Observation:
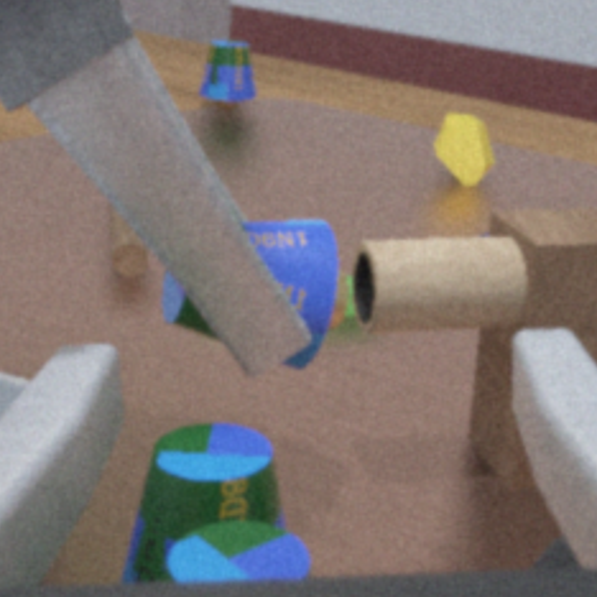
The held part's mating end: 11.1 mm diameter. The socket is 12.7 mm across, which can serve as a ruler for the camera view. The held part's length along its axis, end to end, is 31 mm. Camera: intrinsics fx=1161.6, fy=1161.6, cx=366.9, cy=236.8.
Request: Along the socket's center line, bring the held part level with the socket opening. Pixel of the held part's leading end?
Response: (365, 298)

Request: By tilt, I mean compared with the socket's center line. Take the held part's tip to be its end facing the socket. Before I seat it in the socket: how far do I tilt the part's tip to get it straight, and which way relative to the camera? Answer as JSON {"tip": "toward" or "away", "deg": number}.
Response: {"tip": "toward", "deg": 6.5}

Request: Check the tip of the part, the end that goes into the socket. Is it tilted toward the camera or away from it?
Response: Away from it

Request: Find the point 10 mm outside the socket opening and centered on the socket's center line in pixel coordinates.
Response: (312, 290)

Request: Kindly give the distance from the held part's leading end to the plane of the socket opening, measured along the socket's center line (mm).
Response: 5.5 mm

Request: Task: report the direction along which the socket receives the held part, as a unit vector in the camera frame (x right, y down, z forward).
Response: [0.96, -0.03, 0.29]

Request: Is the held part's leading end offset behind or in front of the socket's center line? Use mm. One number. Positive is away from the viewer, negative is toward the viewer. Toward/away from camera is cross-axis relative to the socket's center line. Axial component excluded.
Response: -1.1

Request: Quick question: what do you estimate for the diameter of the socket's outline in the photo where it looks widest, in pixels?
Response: 67 px

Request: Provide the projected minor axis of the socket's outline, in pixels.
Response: 19 px

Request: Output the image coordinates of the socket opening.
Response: (363, 287)

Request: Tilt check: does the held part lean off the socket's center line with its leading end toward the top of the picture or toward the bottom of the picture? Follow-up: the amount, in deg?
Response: down, 11.2°

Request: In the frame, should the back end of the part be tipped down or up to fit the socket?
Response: down

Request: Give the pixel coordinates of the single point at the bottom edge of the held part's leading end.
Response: (333, 327)
